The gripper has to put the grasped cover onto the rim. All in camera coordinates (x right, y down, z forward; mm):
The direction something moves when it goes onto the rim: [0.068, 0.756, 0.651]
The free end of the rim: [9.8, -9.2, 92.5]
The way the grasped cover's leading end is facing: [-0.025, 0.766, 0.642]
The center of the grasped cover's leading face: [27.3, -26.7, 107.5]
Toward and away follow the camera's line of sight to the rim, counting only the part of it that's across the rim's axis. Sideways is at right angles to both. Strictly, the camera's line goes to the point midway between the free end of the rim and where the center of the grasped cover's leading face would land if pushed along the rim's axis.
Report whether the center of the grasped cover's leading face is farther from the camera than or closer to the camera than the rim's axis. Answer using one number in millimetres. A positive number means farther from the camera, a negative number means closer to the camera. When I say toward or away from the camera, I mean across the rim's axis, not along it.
25.3
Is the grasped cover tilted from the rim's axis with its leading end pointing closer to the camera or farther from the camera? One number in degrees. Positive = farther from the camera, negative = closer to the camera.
-2
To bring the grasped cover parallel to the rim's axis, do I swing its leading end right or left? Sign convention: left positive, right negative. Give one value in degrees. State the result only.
-5
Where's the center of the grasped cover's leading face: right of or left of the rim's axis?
Right
